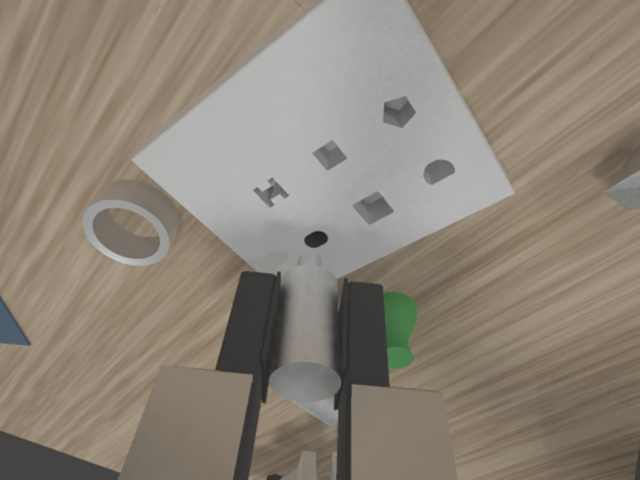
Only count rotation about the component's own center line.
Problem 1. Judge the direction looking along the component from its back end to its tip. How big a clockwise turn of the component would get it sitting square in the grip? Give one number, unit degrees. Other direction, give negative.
+17
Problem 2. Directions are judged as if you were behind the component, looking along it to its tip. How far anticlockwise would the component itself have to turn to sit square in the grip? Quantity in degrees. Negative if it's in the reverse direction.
-17
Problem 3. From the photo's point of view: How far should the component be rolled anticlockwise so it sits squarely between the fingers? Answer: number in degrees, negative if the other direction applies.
-17
